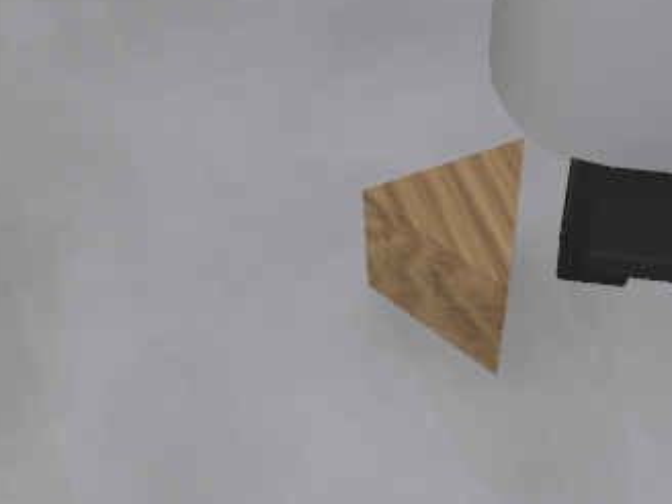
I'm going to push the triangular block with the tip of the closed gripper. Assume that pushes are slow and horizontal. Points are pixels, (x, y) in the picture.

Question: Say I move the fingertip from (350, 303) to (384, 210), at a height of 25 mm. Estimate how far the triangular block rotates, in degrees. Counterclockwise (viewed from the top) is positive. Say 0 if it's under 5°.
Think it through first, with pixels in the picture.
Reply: In the picture, it goes mostly up.
The center of mass is at (461, 253). Projected to the push's height, it's at (462, 242).
The push's line passes left of the center of mass.
Pushing up, left of the center of mass, turns it clockwise.
Answer: -43
